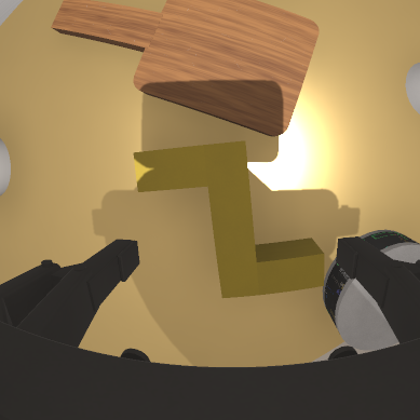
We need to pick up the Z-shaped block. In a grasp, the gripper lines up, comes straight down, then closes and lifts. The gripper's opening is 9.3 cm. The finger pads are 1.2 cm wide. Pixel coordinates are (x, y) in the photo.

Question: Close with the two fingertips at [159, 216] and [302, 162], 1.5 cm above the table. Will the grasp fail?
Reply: No.
